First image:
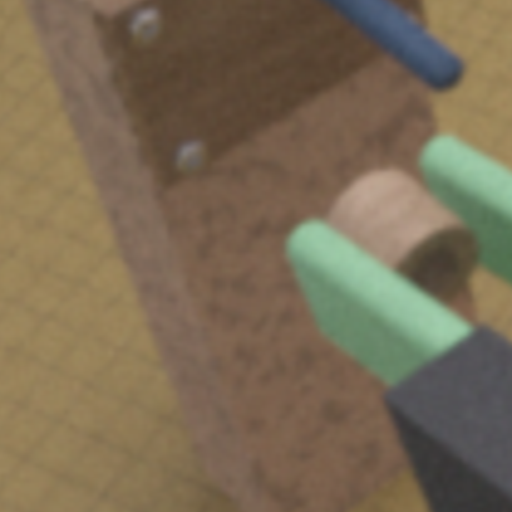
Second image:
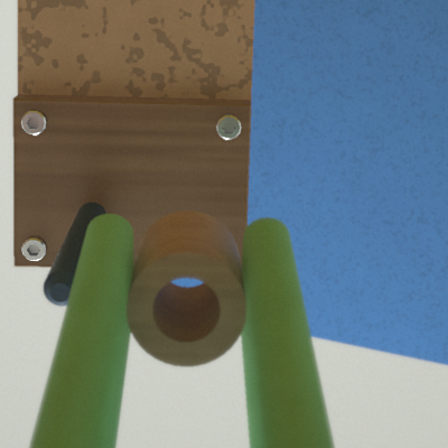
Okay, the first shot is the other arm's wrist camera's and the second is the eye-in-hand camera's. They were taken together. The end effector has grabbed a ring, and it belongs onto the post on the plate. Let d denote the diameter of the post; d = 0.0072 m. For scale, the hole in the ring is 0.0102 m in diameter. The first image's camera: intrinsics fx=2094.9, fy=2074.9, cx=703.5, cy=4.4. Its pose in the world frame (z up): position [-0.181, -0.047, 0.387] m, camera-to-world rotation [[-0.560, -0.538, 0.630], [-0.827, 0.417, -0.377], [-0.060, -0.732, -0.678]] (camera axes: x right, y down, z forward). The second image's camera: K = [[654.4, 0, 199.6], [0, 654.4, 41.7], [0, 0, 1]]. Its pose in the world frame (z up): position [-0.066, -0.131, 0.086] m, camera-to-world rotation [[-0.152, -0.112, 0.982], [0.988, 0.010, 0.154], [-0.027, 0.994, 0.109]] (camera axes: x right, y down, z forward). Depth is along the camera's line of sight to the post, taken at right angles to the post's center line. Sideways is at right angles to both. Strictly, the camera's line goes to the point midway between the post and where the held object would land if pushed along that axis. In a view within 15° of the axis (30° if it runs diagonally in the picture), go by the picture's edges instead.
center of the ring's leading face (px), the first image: [369, 216]
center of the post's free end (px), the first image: [453, 80]
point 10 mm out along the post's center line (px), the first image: [491, 110]
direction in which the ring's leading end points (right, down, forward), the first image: [-0.67, -0.47, 0.57]
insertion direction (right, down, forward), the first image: [-0.67, -0.47, 0.57]
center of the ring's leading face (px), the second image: [187, 259]
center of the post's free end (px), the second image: [60, 292]
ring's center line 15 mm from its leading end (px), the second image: [186, 302]
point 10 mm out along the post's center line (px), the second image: [48, 321]
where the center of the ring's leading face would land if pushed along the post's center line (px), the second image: [188, 244]
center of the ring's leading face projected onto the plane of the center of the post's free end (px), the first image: [346, 196]

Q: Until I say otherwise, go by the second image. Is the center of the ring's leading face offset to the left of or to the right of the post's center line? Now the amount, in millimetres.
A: right, 21.1 mm

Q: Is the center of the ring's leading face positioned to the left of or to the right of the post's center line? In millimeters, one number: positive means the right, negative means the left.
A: 21.1

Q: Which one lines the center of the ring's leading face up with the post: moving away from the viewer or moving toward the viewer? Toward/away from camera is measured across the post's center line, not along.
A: away

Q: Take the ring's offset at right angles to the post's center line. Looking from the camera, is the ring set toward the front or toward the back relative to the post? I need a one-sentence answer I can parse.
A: It is set toward the front.
